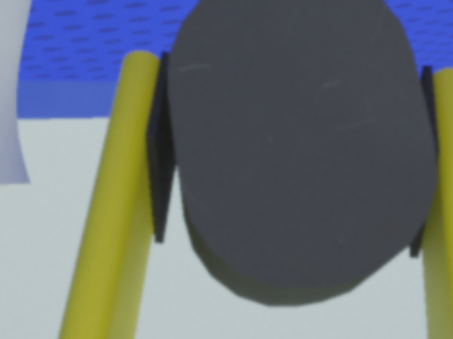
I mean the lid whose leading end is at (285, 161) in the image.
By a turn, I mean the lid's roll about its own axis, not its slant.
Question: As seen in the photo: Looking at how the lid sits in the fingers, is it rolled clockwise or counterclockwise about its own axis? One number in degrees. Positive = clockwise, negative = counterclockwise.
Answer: -13

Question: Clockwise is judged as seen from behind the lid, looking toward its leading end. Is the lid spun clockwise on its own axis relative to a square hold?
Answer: no

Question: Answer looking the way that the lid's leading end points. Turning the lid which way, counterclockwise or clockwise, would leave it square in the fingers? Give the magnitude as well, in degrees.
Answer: clockwise, 13°

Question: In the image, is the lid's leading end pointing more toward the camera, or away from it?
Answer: away

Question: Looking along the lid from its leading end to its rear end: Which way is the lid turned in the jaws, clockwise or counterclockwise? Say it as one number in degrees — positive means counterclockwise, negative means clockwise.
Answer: -13
